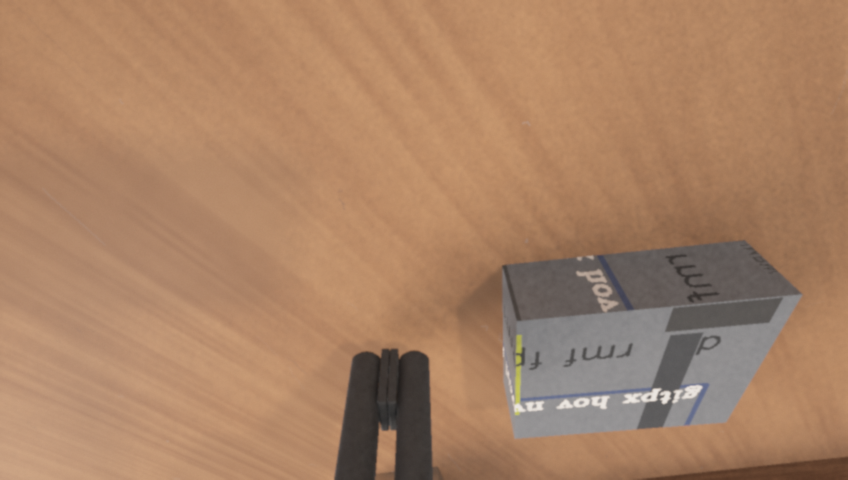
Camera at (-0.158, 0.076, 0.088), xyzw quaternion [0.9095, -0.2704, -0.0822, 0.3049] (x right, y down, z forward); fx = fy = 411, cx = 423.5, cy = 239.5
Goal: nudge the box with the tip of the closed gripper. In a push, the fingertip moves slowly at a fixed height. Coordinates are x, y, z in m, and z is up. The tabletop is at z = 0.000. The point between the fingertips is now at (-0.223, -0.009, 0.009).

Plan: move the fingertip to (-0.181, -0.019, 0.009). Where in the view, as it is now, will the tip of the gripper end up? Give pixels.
(533, 330)

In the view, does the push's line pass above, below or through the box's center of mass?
Above it

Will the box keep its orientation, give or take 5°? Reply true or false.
false

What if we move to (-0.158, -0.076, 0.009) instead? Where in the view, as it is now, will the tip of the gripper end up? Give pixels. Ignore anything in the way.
(660, 398)

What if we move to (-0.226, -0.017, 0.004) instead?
(398, 364)

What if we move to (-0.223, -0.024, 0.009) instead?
(417, 386)

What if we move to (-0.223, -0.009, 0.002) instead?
(392, 342)
